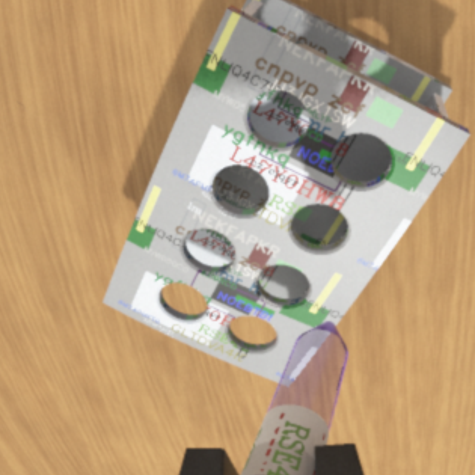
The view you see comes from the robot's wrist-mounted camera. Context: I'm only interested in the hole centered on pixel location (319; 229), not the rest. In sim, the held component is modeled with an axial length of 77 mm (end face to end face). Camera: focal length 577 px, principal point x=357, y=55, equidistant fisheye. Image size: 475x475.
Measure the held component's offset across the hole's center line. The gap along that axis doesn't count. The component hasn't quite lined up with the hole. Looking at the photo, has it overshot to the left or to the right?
It has overshot to the right.
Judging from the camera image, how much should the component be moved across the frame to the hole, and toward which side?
5 mm toward the left
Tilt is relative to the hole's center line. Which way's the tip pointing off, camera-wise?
Away from the camera.
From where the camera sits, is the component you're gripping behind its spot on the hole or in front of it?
Behind
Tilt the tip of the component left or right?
Left
